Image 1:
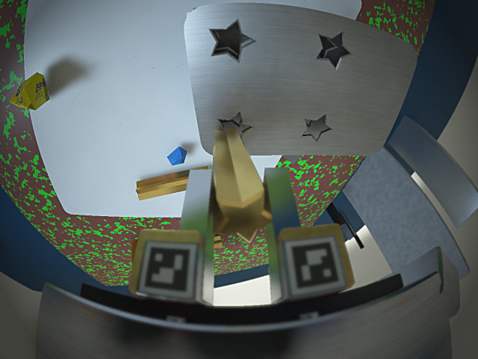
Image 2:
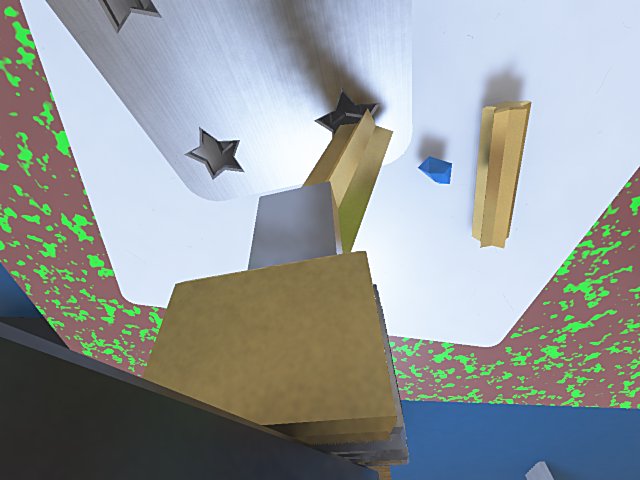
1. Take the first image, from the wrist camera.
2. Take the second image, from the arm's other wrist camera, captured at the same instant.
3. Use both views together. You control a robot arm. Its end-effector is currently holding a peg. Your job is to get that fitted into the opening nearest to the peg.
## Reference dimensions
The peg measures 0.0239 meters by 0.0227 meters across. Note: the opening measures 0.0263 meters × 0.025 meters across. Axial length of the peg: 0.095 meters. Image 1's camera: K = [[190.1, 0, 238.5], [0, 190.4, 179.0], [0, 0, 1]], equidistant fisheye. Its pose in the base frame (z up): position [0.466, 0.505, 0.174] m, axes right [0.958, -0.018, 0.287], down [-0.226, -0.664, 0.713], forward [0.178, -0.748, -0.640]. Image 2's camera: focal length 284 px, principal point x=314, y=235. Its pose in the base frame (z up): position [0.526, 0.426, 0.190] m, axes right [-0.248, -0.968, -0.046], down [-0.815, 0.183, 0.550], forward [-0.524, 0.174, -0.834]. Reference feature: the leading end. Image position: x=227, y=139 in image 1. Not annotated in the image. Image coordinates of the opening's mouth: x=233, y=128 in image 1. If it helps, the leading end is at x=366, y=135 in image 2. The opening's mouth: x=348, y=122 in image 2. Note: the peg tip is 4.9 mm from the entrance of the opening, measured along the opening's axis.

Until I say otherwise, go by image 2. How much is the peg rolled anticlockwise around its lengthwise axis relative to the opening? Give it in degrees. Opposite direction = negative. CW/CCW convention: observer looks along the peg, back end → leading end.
-11

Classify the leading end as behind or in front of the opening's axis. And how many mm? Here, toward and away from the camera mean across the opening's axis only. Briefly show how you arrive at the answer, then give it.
Image 2: leading end at x=366, y=135, opening at x=348, y=122
Image 1: leading end at x=227, y=139, opening at x=233, y=128
Let g be the gap along the axis, d the offset away from image 2's camera, and s the offset to the right in image 2
s ≈ 6.5 mm
In image 2 it looks 7.3 mm out along the axis: 0.46 g + 0.88 d - 0.04 s = 7.3
In image 1 it looks -5.3 mm across the axis (right is positive): -0.99 d + 0.11 s = -5.3
Solving: g = 4.8 mm, d = 6.1 mm
Final answer: 6.1 mm behind

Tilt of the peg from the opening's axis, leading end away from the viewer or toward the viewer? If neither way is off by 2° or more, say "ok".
Away

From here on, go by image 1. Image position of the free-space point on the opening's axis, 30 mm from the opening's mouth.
x=234, y=153

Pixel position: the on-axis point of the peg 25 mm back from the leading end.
x=229, y=150

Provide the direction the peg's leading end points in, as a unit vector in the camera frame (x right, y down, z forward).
[-0.12, -0.47, 0.88]

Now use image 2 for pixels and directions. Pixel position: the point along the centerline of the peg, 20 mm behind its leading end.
x=355, y=158

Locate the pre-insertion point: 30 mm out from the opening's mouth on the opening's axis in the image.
x=355, y=160

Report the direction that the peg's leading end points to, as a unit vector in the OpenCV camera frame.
[0.34, -0.69, 0.64]

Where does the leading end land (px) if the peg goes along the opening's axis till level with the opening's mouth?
x=364, y=129

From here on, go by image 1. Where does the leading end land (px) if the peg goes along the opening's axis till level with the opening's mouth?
x=227, y=136

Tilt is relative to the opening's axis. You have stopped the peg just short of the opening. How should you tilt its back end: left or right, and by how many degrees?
Left, 5°
